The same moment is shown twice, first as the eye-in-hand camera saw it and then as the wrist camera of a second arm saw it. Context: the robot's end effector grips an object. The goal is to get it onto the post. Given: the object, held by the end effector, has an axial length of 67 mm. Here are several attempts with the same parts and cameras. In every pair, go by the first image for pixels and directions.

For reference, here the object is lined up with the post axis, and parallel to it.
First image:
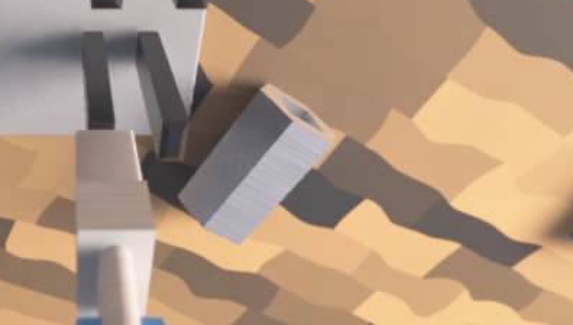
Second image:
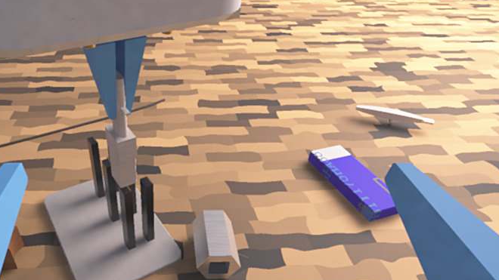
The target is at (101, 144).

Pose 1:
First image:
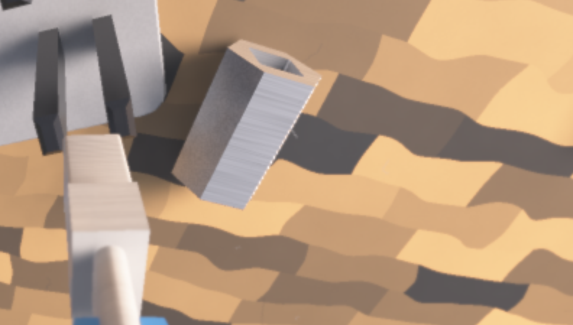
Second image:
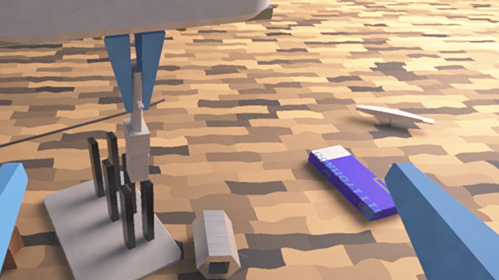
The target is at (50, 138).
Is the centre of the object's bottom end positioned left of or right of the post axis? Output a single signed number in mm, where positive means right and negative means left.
7.7
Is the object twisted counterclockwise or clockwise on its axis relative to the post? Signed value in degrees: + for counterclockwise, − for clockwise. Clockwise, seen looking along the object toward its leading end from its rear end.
-12
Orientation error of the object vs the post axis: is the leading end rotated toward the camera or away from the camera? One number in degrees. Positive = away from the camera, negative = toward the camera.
1
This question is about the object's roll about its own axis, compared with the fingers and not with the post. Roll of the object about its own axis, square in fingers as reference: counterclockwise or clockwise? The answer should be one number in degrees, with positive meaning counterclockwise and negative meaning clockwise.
0
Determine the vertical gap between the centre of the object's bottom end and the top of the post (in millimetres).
9.7

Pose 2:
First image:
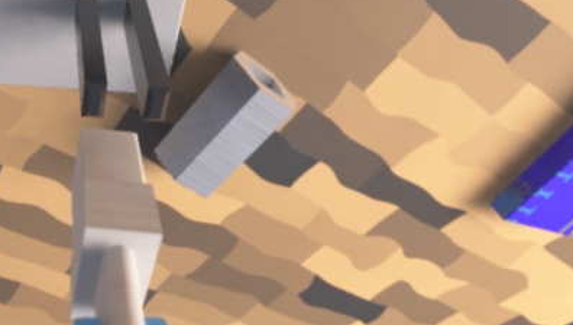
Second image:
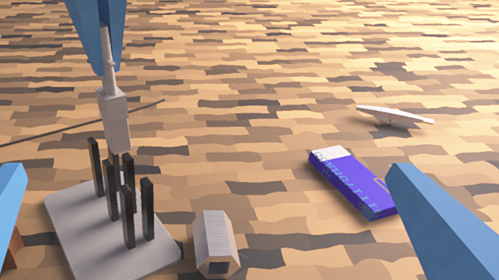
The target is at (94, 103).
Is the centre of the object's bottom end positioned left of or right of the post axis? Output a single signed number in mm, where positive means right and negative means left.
0.5
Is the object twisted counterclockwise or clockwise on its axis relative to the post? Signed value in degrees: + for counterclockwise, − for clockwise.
-2
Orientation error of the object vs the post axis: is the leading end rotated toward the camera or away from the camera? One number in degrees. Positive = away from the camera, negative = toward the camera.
5
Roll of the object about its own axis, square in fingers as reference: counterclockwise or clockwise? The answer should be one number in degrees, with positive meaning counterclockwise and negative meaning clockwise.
-7
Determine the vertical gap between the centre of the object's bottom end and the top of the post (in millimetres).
28.5

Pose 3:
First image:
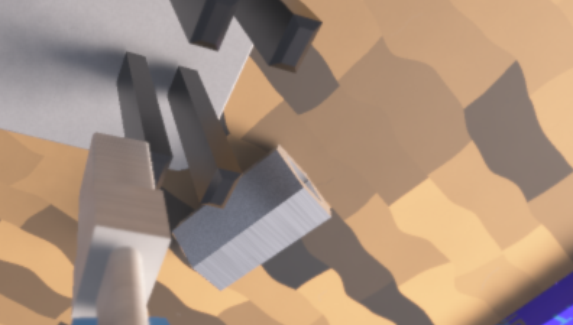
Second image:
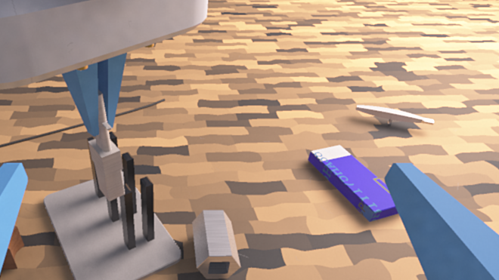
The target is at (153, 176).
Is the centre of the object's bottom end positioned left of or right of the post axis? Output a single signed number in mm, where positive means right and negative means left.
-7.4
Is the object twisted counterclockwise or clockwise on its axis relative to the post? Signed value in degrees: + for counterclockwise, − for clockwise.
4
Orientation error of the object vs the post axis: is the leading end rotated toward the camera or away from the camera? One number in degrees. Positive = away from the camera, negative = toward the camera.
2
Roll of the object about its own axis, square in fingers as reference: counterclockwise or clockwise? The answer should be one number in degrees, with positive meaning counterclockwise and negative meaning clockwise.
-11
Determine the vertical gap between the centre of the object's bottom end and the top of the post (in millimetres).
0.8
